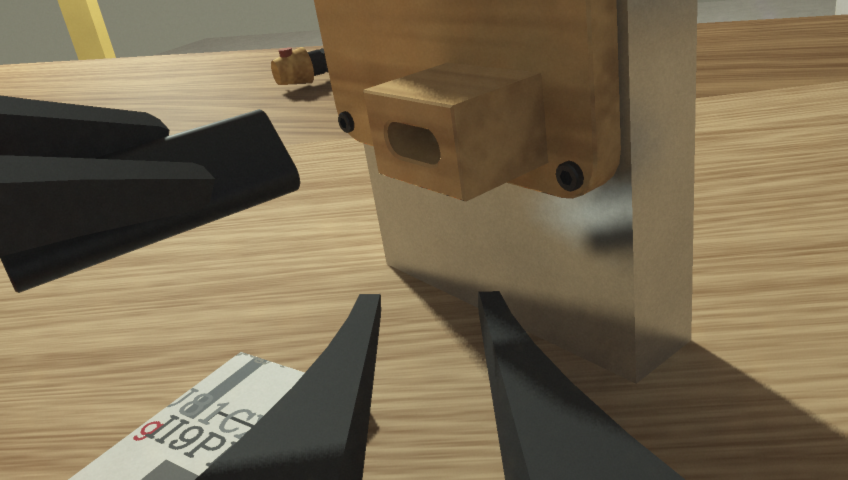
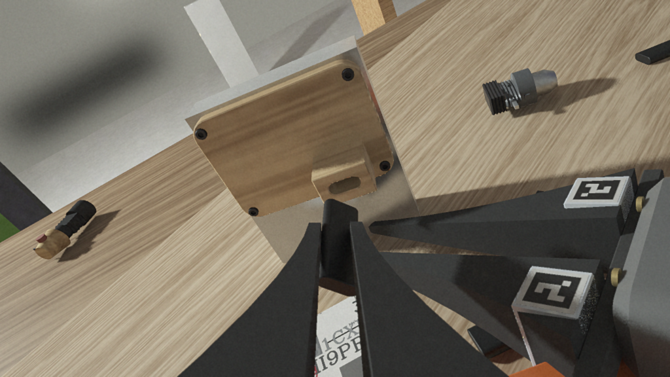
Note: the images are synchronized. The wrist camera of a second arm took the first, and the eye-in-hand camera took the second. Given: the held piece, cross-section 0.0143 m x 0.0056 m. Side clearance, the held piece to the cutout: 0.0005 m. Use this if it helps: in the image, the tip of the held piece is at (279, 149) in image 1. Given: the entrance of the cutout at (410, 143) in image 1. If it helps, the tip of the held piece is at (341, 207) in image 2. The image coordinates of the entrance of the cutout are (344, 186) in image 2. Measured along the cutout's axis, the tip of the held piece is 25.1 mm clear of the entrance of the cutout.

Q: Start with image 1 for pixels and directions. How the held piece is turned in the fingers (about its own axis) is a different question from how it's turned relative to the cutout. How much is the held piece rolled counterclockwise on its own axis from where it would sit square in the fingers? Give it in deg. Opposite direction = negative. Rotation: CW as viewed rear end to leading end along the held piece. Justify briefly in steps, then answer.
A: Across its leading end, its midline runs from (258, 112) to (300, 187)
Square in the fingers, that would run from (257, 126) to (301, 173)
So it's rolled about 27° clockwise
Answer: -27
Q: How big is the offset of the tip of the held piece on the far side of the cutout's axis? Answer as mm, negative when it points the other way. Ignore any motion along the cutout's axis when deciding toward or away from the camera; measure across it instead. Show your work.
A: Image 1: leading end at (279, 149), cutout at (410, 143)
Image 2: leading end at (341, 207), cutout at (344, 186)
Let g be the gap along the axis, d the offset away from image 1's camera, and s the offset downward in image 1
s ≈ -6.6 mm
In image 1 it looks 19.2 mm out along the axis: 0.84 g + 0.55 d + 0.02 s = 19.2
In image 2 it looks -1.8 mm across the axis (right is positive): -0.78 d + 0.62 s = -1.8
Solving: g = 24.9 mm, d = -2.9 mm
Answer: -2.9
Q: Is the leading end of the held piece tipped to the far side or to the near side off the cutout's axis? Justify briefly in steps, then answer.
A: If it were straight, the held piece would be seen about 67° from end-on
It's seen about 69° from end-on
Its rear end leans 69 - 67 = 2° to the far side, so its leading end points to the near side
Answer: near side
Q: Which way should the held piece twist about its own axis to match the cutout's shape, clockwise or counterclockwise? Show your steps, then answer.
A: Across its leading end, its midline runs from (258, 112) to (300, 187)
Matched to the cutout, that would run from (260, 141) to (299, 157)
So it's rolled about 48° clockwise
Answer: counterclockwise
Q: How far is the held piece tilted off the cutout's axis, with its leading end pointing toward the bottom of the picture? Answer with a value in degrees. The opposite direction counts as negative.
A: 1
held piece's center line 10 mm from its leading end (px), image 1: (218, 169)
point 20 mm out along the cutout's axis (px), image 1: (315, 181)
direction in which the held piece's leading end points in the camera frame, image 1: [0.80, -0.36, 0.49]
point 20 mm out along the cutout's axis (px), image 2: (346, 213)
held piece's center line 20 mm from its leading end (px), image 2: (339, 243)
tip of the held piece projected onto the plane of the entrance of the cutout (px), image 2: (339, 173)
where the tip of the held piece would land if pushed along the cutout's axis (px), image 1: (406, 104)
